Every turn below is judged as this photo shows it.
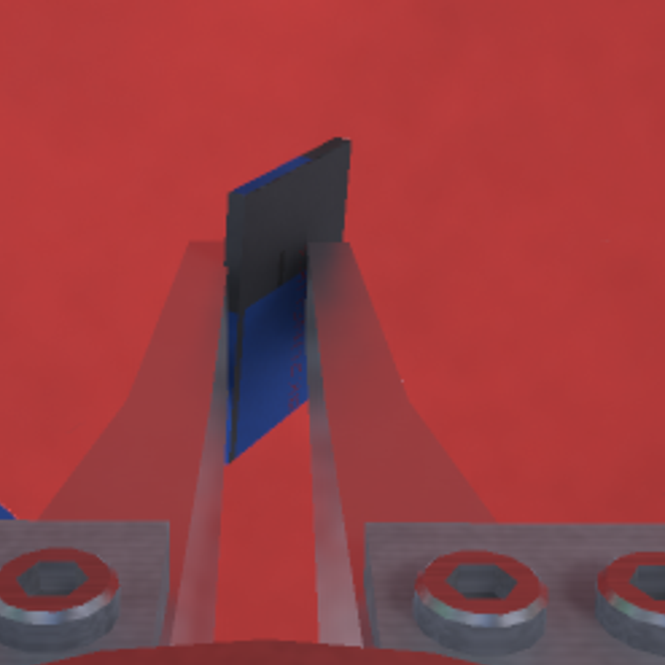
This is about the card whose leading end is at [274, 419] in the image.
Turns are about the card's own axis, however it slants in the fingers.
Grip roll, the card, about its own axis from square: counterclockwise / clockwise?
clockwise

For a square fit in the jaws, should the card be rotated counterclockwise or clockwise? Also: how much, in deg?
30° counterclockwise
